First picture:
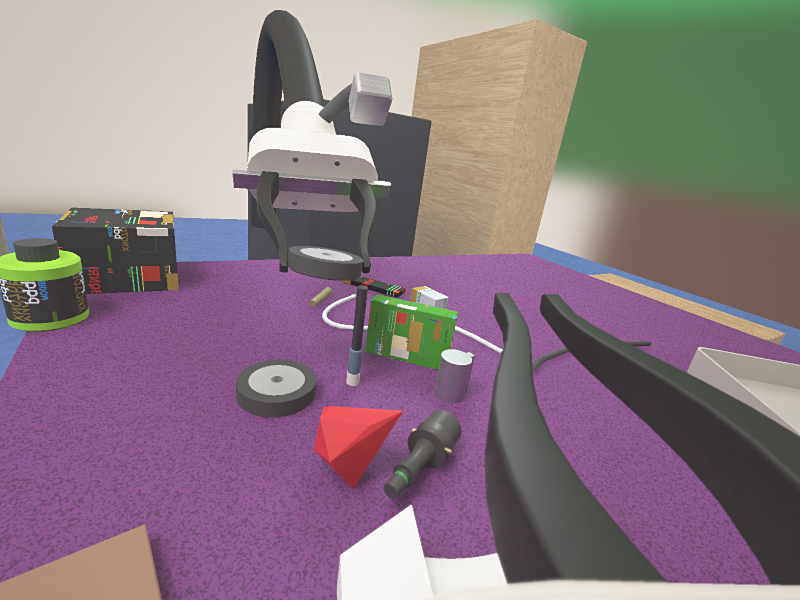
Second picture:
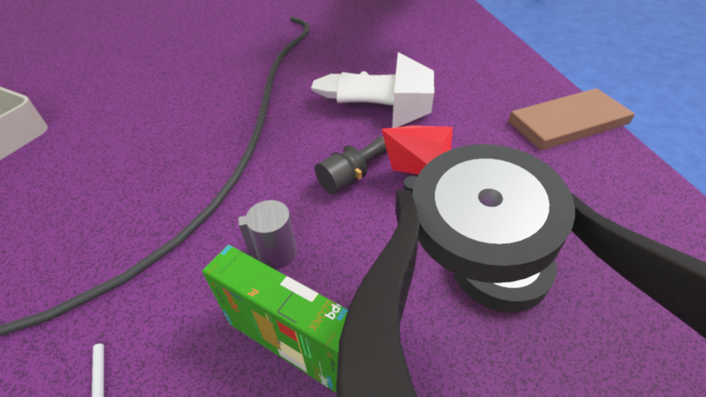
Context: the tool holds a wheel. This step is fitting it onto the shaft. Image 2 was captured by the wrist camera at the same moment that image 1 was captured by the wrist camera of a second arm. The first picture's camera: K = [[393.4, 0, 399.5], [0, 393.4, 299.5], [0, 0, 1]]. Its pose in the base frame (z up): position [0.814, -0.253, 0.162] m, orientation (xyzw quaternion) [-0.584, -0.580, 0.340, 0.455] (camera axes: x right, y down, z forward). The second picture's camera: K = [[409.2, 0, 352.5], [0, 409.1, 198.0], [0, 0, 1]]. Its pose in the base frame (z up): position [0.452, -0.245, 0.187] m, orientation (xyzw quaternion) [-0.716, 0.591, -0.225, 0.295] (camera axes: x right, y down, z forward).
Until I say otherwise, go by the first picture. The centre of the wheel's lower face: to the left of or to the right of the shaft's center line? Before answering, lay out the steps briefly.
Bottom at (324, 270), shaft at (362, 287)
Gap along the axis ≈ 3.5 mm
Pushed straight on, it lands at (324, 275)
Its miss has a component of 39.3 px left
Scale that way ≈ 1.49 px/mm
Offset = 39.3 / 1.49 = 26.4 mm
Answer: left

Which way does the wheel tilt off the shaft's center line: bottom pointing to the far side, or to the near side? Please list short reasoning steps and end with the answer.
If it were straight, the wheel would be seen about 72° from end-on
It's seen about 77° from end-on
Its upper end leans 77 - 72 = 5° to the far side, so its bottom points to the near side
Answer: near side

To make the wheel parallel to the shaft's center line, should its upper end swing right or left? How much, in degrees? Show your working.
Bottom at (324, 270)
10 mm back along its center line: (326, 256)
If it were straight, that would be at (325, 256)
The difference has a component of 1.0 px right
At about 1.49 px/mm, that's 1.0 / 1.49 = 0.7 mm
Its upper end leans asin(0.7 / 10) = 4° that way, so its bottom points left
Answer: 4° left

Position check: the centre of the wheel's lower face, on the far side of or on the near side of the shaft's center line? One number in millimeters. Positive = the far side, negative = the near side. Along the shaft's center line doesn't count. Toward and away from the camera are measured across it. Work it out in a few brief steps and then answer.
The first picture: bottom at (324, 270), shaft at (362, 287)
The second picture: bottom at (485, 218), shaft at (412, 182)
Let g be the gap along the axis, d the offset away from the first picture's camera, and s the offset to the right in the first picture
s ≈ -26.3 mm
In the first picture it looks 8.8 mm out along the axis: 0.94 g + 0.34 d + 0.02 s = 8.8
In the second picture it looks -9.9 mm out along the axis: 0.72 g - 0.69 d + 0.01 s = -9.9
Solving: g = 3.5 mm, d = 17.7 mm
Answer: 17.7
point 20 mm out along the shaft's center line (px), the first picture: (365, 258)
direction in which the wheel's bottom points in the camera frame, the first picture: [-0.19, 0.95, 0.26]
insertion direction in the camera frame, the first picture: [-0.13, 0.93, 0.35]
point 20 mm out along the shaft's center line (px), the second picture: (417, 141)
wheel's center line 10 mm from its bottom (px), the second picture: (489, 200)
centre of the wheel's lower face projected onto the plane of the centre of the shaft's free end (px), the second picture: (483, 225)

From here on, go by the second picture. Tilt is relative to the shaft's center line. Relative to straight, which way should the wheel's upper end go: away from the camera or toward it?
Its upper end should go away from the camera.

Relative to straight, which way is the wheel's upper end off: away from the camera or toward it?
Its upper end is off toward the camera.
